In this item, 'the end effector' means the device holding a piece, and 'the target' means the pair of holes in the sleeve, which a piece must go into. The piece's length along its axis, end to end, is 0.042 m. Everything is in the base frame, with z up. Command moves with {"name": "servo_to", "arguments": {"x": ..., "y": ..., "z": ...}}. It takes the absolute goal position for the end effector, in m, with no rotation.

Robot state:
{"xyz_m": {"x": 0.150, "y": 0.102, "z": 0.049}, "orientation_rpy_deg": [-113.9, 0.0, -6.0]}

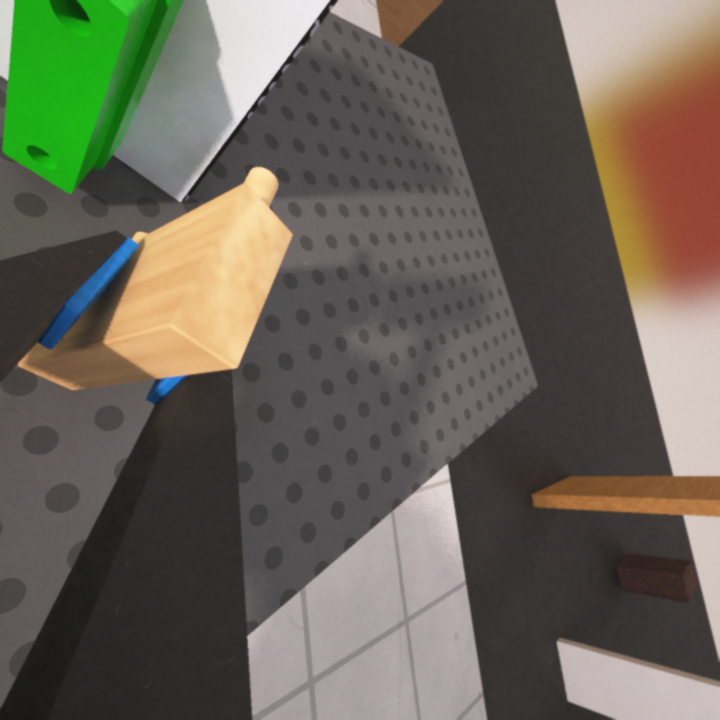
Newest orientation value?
[-113.9, 0.0, -6.0]
